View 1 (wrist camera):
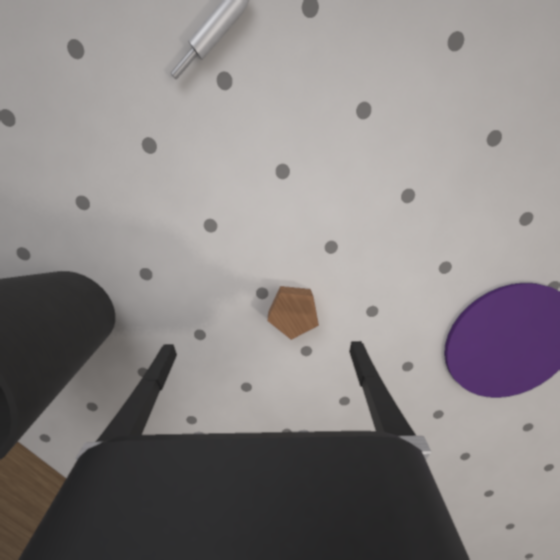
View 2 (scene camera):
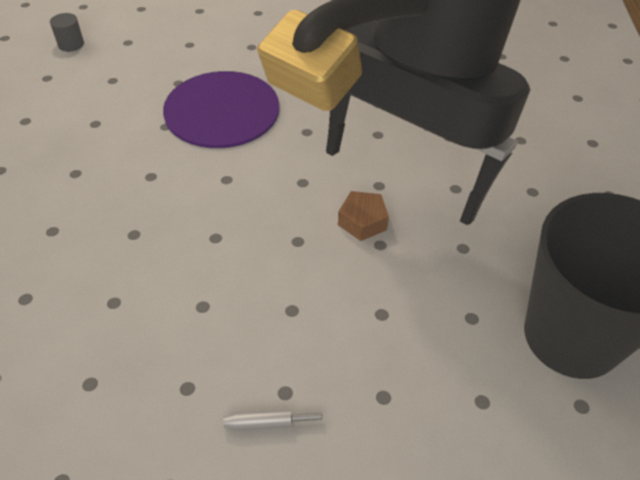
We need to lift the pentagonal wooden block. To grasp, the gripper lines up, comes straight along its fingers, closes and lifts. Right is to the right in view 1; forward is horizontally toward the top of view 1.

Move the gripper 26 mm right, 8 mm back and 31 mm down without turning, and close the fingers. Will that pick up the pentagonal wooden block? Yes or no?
No
